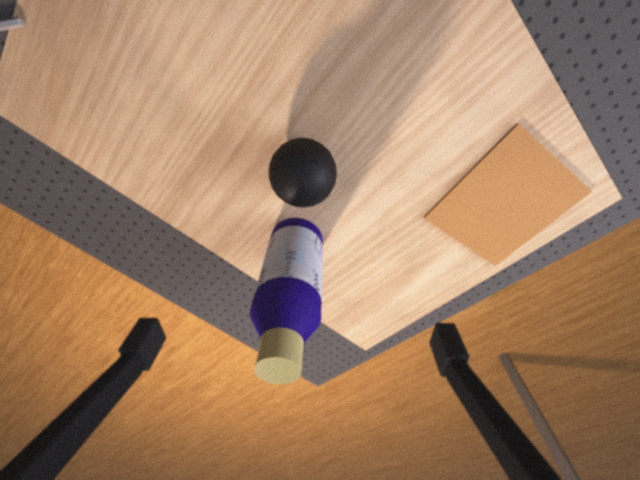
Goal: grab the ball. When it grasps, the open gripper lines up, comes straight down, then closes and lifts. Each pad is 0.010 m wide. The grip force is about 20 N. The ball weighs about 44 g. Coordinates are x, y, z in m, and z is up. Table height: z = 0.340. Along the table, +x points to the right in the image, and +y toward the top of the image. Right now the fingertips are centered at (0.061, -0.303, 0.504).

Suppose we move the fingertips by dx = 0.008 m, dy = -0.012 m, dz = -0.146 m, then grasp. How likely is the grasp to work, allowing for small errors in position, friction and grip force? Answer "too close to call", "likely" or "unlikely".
unlikely

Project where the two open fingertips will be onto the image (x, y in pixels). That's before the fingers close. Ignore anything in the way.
(256, 197) and (387, 198)

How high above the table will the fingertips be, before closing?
0.018 m

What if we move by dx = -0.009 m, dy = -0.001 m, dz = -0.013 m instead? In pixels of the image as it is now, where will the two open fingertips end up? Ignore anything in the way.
(155, 305) and (401, 310)

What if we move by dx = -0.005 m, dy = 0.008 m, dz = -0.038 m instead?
(183, 256) and (402, 260)

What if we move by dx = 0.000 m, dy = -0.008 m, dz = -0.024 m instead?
(190, 298) and (413, 302)

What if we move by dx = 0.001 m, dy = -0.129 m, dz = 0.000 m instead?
(223, 459) and (391, 462)

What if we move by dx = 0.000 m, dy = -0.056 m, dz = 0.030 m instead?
(169, 470) and (424, 476)

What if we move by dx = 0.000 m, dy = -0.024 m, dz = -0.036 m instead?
(205, 304) and (403, 308)

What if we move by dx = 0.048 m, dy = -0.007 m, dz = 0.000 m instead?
(283, 340) and (545, 345)

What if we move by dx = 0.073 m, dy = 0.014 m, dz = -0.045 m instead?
(339, 240) and (557, 243)
